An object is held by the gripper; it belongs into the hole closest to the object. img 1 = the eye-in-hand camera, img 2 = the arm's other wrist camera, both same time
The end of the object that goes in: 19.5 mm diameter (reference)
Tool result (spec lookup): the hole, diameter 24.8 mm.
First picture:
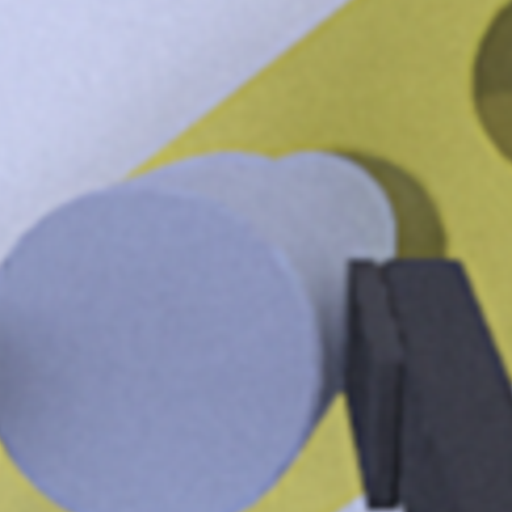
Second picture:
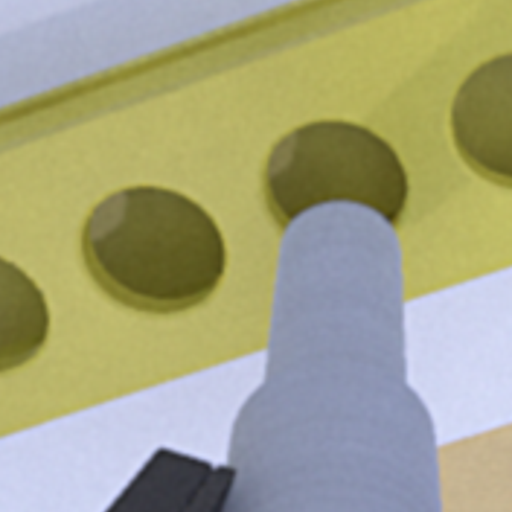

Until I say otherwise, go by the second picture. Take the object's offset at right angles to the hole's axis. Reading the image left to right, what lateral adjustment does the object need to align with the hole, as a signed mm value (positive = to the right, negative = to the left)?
-3.8 mm

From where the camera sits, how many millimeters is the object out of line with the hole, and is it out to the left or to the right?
3.8 mm, to the right

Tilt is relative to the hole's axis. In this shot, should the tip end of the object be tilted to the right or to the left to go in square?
It should be tilted to the right.

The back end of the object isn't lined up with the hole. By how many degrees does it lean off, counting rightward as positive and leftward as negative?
+6°

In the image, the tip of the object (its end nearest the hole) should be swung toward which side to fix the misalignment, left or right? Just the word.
right

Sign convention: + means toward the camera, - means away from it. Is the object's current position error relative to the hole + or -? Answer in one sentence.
The error is -.

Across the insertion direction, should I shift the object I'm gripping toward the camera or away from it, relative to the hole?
I should shift it toward the camera.
